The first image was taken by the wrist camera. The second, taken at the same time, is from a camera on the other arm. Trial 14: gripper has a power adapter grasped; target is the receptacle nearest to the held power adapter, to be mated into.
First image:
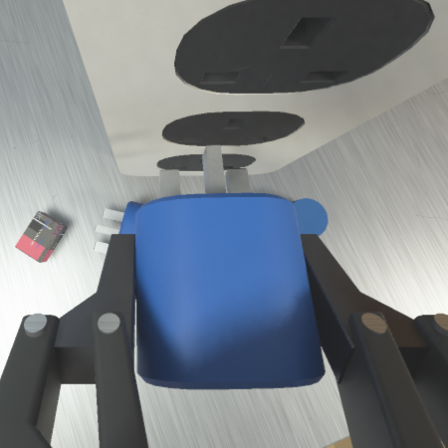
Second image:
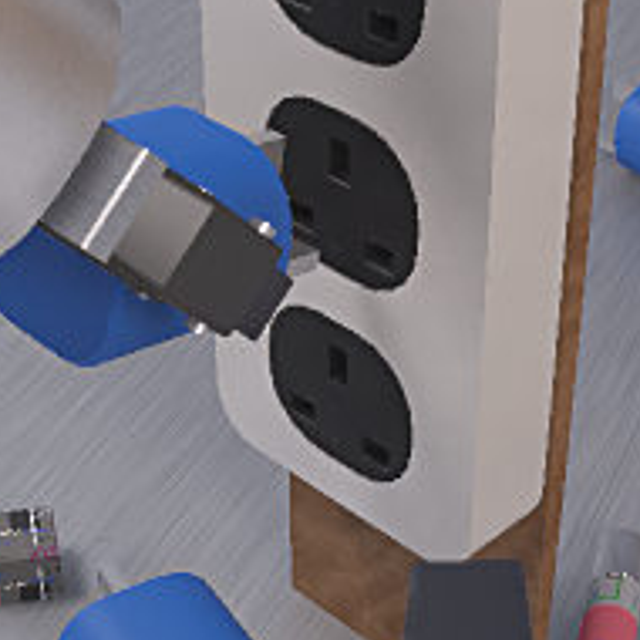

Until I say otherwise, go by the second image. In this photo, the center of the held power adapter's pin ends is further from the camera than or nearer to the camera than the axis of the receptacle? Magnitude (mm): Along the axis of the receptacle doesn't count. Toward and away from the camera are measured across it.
further, 5 mm

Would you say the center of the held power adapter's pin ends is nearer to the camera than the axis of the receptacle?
no

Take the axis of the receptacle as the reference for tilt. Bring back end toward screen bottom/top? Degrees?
Toward screen bottom, 7°

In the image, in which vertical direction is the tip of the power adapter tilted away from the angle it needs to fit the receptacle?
Down

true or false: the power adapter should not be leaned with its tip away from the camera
true

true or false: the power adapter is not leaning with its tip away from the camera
false

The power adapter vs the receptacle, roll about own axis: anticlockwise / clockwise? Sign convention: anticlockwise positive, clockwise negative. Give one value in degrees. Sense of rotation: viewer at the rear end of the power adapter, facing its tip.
0

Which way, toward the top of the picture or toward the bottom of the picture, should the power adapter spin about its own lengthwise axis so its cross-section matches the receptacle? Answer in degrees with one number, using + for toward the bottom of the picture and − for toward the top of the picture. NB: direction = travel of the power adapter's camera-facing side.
0
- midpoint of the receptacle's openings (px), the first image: (229, 131)
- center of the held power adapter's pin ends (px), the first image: (206, 159)
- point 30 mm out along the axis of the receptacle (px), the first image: (236, 228)
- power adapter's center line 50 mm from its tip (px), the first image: (224, 344)
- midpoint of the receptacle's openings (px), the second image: (337, 194)
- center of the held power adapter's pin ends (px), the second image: (273, 187)
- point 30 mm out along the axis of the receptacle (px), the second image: (222, 253)
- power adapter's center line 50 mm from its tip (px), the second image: (68, 248)
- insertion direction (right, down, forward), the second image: [0.70, -0.36, 0.61]
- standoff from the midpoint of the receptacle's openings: 9 mm
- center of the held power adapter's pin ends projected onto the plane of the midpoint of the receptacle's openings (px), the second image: (308, 170)
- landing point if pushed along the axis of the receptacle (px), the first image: (205, 130)

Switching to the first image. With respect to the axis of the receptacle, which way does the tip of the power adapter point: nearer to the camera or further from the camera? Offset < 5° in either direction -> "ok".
further

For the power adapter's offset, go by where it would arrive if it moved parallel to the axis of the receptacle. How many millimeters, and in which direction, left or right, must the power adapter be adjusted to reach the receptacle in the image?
8 mm, right

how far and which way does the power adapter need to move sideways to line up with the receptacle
8 mm right
